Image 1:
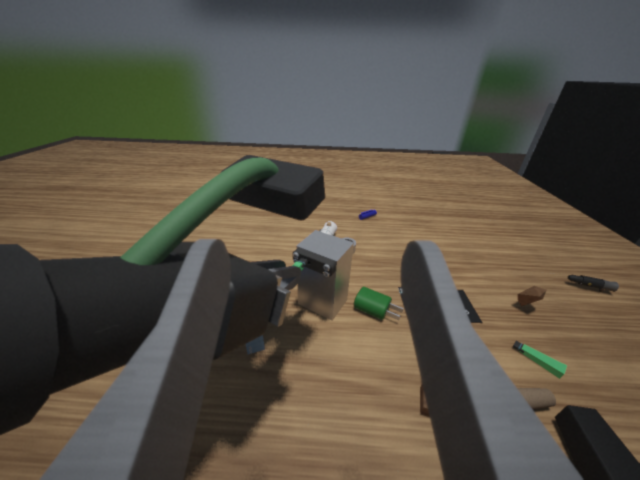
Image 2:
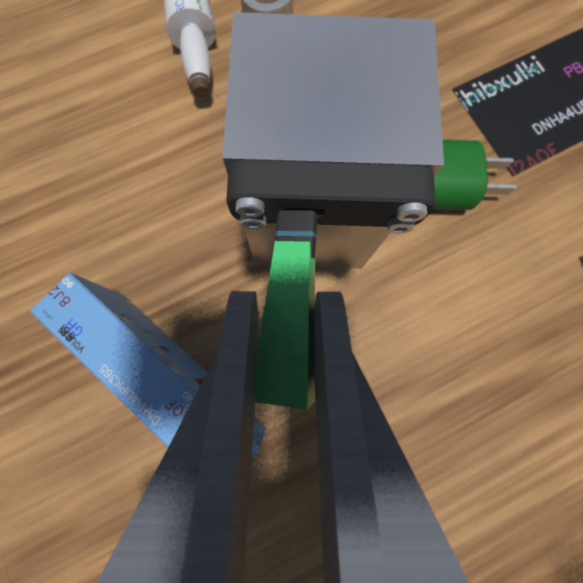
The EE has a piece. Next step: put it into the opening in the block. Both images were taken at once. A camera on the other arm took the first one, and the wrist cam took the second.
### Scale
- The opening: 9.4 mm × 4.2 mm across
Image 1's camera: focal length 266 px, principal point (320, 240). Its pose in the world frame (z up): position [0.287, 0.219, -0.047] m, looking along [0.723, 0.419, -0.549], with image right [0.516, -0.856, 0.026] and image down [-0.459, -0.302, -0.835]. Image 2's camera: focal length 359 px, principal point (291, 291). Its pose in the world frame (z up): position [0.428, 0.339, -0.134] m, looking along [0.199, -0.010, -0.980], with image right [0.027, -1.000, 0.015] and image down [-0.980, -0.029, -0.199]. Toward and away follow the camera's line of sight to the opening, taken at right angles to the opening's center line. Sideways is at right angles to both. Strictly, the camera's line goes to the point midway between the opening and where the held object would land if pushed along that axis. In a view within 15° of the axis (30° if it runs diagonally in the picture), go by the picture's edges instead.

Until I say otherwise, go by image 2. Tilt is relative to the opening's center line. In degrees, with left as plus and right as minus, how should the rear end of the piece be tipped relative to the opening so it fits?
-3°

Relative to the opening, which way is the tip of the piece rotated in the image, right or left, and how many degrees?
Right, 3 degrees

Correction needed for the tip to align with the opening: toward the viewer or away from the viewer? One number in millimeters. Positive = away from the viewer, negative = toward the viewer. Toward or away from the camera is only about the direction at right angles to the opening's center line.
2.5

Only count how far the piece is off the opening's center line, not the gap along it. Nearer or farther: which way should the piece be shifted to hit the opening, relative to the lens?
Farther

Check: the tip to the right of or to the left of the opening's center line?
left

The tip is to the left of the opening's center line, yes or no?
yes

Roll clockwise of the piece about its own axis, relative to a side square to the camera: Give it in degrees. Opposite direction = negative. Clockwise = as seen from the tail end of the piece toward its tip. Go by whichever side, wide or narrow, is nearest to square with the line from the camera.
-15

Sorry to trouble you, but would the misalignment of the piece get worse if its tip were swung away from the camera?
No

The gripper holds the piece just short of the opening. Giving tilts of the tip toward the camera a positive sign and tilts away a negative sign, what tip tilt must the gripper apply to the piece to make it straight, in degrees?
-9°

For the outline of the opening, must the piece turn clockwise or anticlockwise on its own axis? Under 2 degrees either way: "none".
clockwise

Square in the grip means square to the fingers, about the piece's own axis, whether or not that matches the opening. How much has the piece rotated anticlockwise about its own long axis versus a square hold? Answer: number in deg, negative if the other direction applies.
16
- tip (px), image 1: (304, 260)
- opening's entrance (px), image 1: (306, 261)
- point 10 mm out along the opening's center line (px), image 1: (300, 267)
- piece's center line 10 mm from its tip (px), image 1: (298, 266)
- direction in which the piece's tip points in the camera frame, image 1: [0.55, -0.57, 0.61]
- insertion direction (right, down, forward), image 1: [0.52, -0.46, 0.72]
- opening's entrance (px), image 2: (304, 212)
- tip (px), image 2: (297, 212)
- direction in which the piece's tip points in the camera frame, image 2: [0.08, -1.00, 0.05]
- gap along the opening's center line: 1.2 mm
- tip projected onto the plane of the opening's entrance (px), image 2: (297, 207)
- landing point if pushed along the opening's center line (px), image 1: (305, 259)

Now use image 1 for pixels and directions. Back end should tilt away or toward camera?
toward

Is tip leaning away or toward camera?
toward

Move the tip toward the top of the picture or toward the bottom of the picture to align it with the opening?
down

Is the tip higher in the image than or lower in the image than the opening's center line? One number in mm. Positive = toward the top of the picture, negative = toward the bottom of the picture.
2.7
